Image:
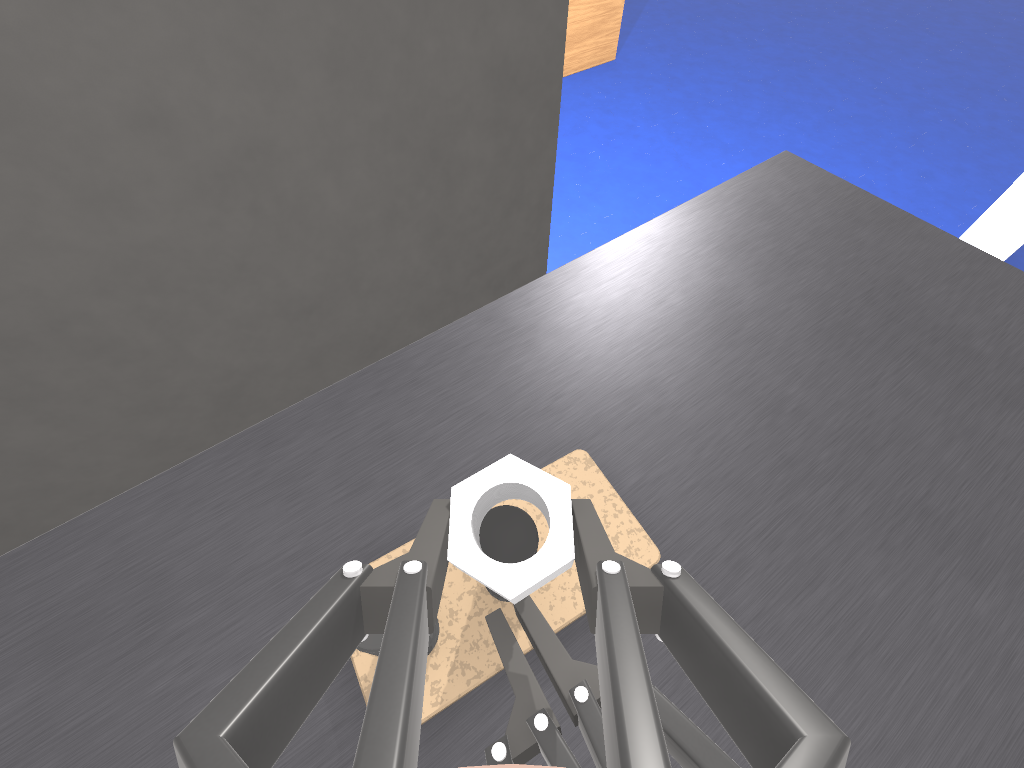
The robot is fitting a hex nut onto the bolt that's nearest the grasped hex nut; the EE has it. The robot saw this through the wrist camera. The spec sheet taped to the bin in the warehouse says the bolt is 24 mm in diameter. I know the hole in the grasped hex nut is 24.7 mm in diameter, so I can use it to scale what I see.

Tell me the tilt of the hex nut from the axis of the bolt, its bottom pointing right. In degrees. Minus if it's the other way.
4
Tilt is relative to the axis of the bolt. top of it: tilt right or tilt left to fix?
right
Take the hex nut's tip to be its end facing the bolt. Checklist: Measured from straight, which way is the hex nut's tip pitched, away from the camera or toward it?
The tip is pitched 5° away from the camera.
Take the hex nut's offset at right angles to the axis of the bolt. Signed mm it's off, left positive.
-2.9 mm
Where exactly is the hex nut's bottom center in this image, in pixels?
[514, 534]
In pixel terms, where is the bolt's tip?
[505, 536]
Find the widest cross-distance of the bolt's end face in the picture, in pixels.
62 px
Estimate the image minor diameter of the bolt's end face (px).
61 px
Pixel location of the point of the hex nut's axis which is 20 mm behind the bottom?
[510, 521]
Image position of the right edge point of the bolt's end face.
[536, 535]
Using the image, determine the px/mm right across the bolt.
2.8
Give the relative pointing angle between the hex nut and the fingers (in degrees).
44 degrees
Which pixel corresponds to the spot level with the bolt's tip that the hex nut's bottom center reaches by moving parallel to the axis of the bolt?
[514, 536]
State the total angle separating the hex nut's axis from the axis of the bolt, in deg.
6 degrees
